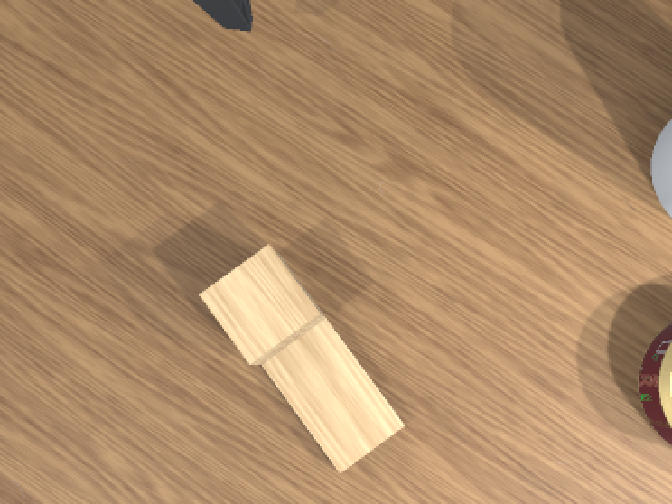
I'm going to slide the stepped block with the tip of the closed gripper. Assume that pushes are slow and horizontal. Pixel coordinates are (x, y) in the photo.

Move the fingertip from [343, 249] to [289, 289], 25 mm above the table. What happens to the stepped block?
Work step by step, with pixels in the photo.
In the photo, it goes mostly left.
The center of mass is at [285, 332].
The push's line passes above the center of mass.
Pushing left, above the center of mass, turns it counterclockwise.
Answer: It slides, and turns counterclockwise by about 10° (seen from above).
